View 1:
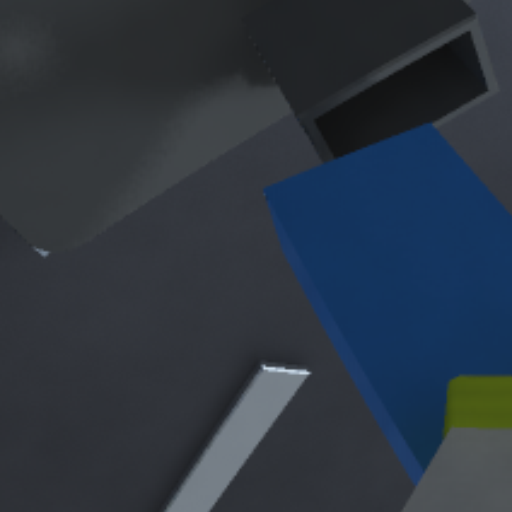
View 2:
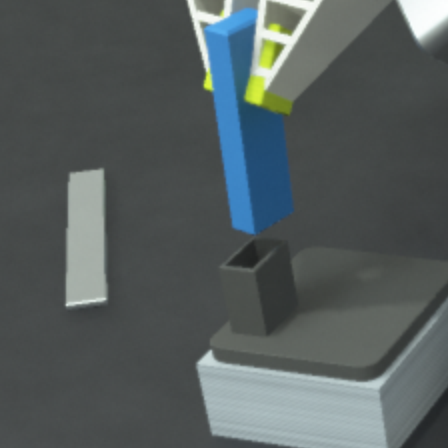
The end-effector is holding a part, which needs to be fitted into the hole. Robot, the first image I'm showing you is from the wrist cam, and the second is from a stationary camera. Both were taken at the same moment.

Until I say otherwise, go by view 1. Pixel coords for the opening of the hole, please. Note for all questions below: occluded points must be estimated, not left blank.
[405, 104]
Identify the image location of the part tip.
[351, 182]
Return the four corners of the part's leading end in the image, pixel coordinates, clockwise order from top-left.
[270, 186], [419, 127], [426, 178], [285, 236]
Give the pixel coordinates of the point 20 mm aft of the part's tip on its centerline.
[430, 296]
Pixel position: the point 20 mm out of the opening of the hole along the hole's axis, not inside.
[486, 209]
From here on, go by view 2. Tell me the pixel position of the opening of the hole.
[253, 253]
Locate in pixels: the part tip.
[263, 221]
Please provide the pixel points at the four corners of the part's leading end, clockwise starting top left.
[237, 229], [272, 208], [290, 214], [254, 235]
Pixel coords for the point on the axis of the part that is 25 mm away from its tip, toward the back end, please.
[254, 150]
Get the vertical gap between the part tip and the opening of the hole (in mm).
6
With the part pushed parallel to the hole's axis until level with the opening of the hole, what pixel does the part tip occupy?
[267, 240]
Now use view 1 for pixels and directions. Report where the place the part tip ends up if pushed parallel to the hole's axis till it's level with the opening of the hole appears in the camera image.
[331, 148]
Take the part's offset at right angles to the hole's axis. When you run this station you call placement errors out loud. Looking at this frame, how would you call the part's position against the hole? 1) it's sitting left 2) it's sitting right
1
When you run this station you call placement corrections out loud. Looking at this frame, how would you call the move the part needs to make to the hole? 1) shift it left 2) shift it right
2
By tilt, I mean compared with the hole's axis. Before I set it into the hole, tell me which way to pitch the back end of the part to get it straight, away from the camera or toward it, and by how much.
Away from the camera by 4°
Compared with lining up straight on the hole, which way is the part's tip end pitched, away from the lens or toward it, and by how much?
Away from the lens, 4°
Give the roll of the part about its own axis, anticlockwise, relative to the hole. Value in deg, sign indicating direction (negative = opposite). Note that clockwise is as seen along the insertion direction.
-13
